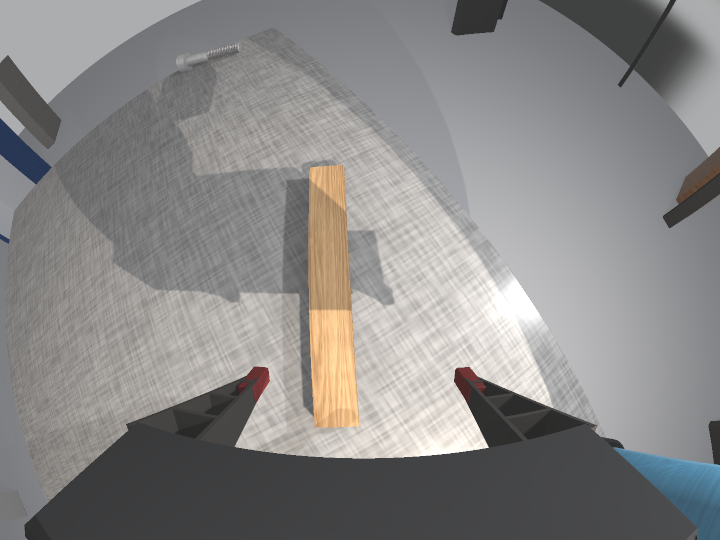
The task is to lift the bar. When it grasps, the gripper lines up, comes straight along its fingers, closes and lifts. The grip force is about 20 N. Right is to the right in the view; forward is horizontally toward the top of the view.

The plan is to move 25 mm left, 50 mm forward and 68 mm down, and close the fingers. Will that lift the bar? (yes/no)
yes

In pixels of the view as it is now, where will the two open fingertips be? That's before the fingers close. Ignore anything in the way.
(268, 312) and (396, 314)

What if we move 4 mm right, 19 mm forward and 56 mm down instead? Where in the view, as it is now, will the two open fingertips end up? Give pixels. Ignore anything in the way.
(297, 349) and (436, 348)

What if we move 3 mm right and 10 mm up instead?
(269, 375) and (464, 375)

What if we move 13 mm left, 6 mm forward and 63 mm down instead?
(278, 365) and (414, 367)

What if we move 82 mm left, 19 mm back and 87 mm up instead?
(53, 386) and (264, 450)

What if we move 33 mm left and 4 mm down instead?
(223, 370) and (398, 378)

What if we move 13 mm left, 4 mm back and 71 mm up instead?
(181, 381) and (481, 391)

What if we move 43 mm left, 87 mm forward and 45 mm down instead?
(244, 261) and (375, 261)

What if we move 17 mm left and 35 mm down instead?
(262, 372) and (415, 375)
